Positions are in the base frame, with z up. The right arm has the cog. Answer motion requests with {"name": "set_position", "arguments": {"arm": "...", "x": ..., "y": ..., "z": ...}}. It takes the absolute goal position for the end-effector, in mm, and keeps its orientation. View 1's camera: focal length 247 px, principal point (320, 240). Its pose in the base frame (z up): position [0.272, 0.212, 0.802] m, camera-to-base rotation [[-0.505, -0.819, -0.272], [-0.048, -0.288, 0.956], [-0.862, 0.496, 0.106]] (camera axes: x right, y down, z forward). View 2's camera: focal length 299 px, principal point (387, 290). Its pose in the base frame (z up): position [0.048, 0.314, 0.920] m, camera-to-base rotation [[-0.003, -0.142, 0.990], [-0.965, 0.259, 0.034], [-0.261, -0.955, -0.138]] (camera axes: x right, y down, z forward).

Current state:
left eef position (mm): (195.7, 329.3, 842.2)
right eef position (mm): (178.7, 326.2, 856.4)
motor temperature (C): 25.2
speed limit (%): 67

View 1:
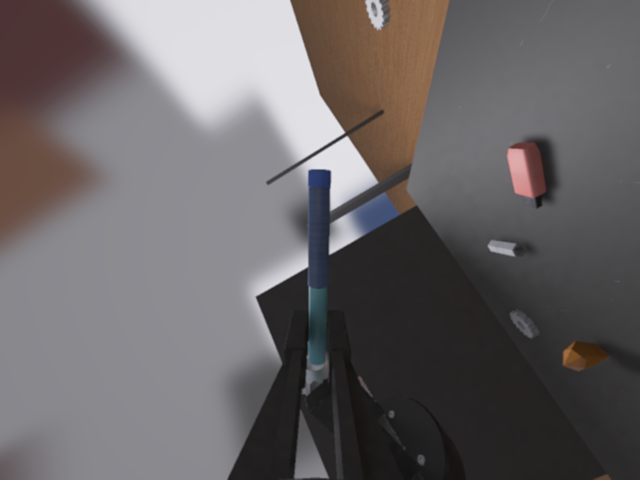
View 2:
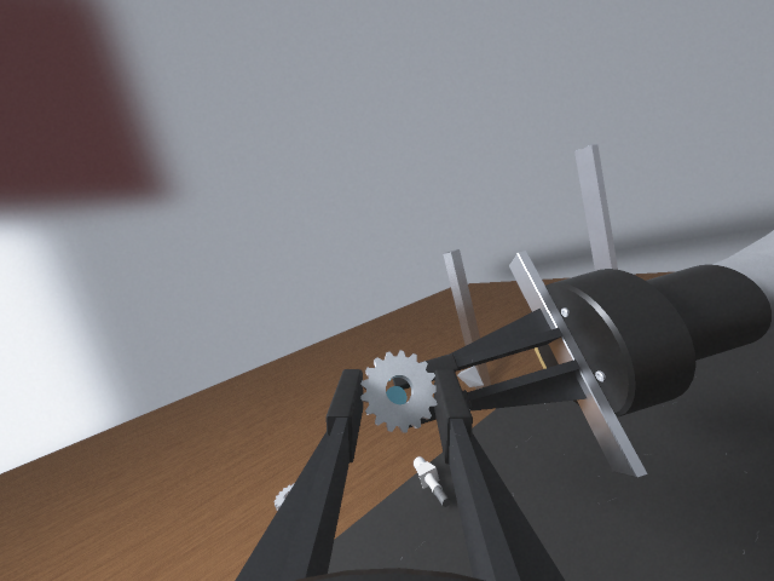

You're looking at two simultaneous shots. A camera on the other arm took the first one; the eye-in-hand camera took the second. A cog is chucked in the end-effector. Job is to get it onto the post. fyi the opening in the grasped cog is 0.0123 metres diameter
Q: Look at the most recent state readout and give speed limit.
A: 67%
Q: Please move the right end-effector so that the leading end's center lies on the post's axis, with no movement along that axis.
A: {"name": "set_position", "arguments": {"arm": "right", "x": 177.4, "y": 327.9, "z": 854.6}}
